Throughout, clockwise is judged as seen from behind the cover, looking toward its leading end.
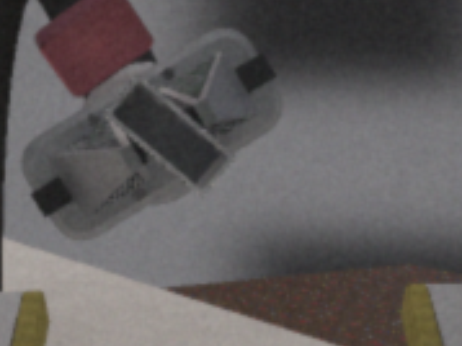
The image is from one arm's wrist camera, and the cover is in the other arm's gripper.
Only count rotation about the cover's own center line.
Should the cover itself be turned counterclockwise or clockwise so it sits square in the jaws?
counterclockwise
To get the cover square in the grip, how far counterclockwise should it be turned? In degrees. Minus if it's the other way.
18
